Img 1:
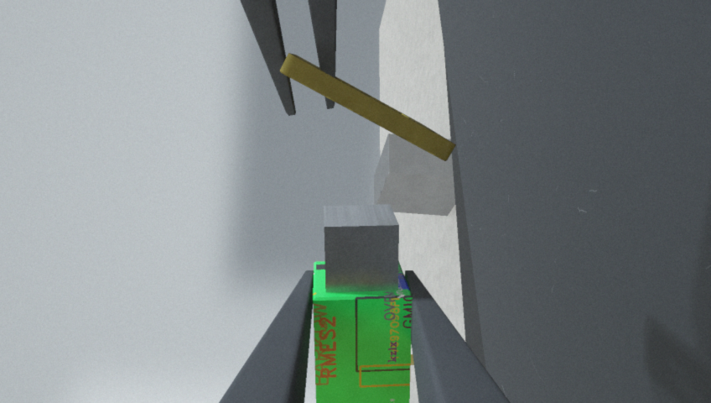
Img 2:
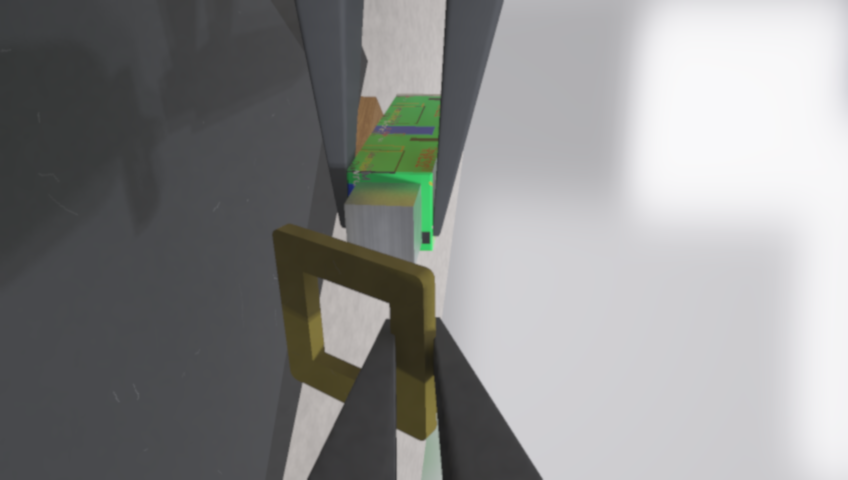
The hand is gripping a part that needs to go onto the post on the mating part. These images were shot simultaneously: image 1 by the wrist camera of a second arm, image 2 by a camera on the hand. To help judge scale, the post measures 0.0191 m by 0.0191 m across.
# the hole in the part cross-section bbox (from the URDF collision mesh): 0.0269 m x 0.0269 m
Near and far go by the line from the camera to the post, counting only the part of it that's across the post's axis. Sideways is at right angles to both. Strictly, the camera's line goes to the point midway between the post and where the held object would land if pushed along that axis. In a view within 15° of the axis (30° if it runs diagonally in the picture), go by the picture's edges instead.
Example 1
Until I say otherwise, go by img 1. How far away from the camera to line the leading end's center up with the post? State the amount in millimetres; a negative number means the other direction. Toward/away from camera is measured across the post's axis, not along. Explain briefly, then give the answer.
Img 1: leading end at (358, 110), post at (359, 214)
Img 2: leading end at (360, 325), post at (380, 237)
Let g be the gap along the axis, d the offset away from img 1's camera, and s the offset to the right in img 1
s ≈ 0.0 mm
In img 1 it looks 29.1 mm out along the axis: 0.96 g + 0.3 d = 29.1
In img 2 it looks 22.3 mm out along the axis: 0.45 g + 0.85 d + 0.28 s = 22.3
Solving: g = 26.5 mm, d = 12.2 mm
Answer: -12.2
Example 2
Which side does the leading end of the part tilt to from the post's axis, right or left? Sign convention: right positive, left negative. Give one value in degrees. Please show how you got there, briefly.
Leading end at (358, 110)
10 mm back along its center line: (376, 77)
If it were straight, that would be at (358, 73)
The difference has a component of 17.5 px right
At about 3.65 px/mm, that's 17.5 / 3.65 = 4.8 mm
Its tail end leans asin(4.8 / 10) = 29° that way, so its leading end points left
Answer: -29
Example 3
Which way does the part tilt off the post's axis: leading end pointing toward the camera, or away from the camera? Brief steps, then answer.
If it were straight, the part would be seen about 84° from end-on
It's seen about 88° from end-on
Its tail end leans 88 - 84 = 4° away from the camera, so its leading end points toward the camera
Answer: toward
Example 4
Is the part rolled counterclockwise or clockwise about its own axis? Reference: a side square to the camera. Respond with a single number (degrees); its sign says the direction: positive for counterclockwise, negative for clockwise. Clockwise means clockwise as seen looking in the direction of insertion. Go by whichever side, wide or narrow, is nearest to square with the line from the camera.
6
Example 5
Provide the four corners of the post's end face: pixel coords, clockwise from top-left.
(323, 205), (390, 204), (399, 225), (324, 226)
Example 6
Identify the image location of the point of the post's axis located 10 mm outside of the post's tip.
(359, 178)
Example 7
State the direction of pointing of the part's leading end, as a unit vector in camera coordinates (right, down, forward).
[-0.47, 0.86, 0.20]
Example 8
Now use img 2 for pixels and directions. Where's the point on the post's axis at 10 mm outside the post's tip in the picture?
(373, 253)
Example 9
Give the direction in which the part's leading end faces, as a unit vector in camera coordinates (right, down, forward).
[0.58, -0.37, 0.72]
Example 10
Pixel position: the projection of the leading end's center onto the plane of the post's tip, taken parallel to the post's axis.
(378, 275)
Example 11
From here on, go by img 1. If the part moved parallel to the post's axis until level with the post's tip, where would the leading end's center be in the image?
(359, 202)
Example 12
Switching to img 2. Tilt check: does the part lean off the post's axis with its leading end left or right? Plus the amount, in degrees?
right, 26°
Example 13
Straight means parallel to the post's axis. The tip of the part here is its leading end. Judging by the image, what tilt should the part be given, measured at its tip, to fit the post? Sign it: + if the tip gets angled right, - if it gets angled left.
-26°
